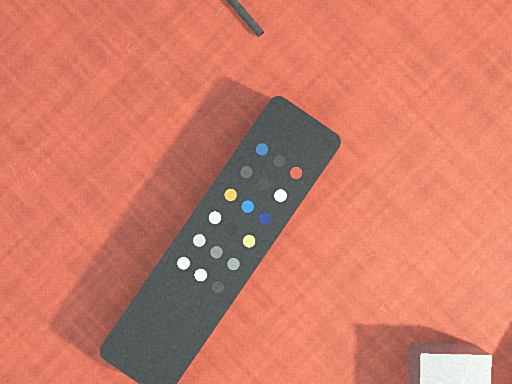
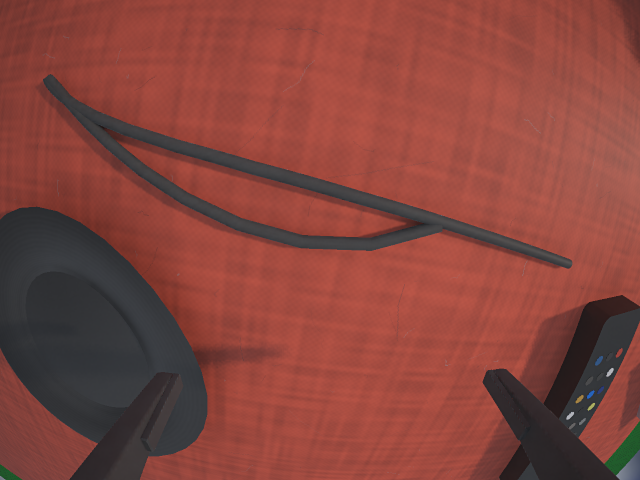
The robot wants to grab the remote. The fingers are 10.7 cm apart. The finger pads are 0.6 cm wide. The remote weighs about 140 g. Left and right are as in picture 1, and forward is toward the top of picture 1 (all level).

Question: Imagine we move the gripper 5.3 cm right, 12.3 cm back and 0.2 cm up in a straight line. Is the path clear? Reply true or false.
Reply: true
